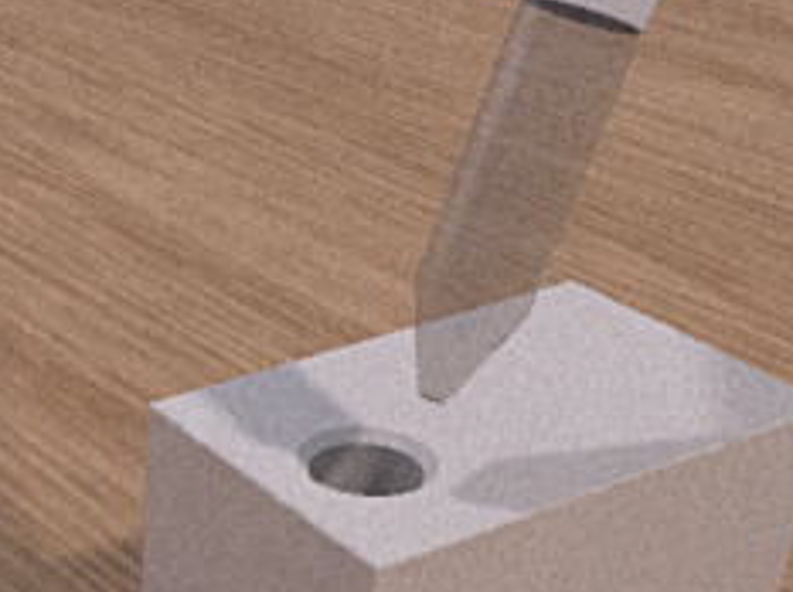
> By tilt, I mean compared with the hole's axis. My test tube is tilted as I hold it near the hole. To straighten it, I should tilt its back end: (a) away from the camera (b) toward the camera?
b
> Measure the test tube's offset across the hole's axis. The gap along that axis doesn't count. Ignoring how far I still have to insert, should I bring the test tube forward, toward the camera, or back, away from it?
I should bring it back.
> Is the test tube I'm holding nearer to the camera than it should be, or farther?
It's nearer than it should be.
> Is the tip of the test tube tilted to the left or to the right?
The tip is tilted to the left.
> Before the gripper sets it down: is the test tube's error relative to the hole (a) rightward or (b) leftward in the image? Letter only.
a
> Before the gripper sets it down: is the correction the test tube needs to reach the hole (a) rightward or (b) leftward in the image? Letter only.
b
